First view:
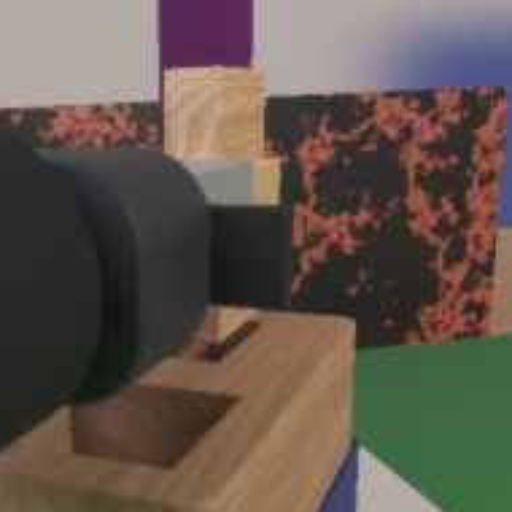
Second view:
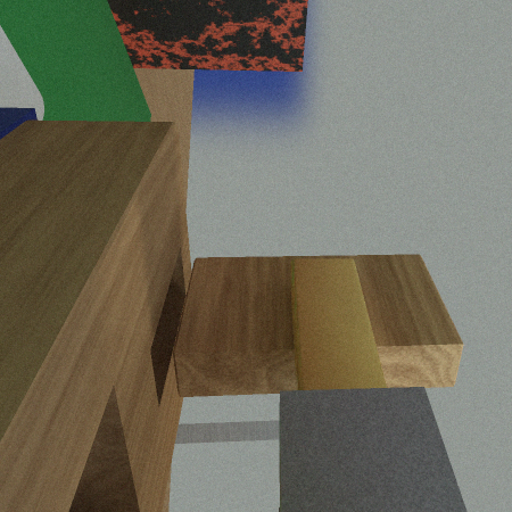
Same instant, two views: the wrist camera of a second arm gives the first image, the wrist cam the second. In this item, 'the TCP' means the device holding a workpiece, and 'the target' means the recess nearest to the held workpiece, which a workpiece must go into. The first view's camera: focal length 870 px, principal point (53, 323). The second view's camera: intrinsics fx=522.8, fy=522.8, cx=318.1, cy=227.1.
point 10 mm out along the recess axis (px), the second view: (200, 317)
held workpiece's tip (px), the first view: (217, 324)
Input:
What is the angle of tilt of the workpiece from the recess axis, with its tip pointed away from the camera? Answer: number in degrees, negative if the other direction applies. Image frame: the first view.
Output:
0
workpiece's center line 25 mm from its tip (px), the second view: (258, 318)
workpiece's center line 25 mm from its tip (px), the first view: (217, 256)
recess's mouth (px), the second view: (171, 318)
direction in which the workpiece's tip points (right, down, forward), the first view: [0.05, 0.97, 0.24]
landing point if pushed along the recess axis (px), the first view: (217, 337)
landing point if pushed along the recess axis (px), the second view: (172, 320)
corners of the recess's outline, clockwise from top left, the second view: (180, 246), (185, 295), (159, 407), (150, 350)
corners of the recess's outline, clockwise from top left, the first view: (153, 355), (207, 317), (265, 322), (218, 362)
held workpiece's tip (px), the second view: (186, 320)
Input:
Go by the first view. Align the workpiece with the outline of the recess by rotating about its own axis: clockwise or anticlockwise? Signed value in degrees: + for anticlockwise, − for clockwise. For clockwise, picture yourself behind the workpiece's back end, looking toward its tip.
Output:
0
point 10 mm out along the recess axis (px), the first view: (212, 311)
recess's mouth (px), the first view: (212, 338)
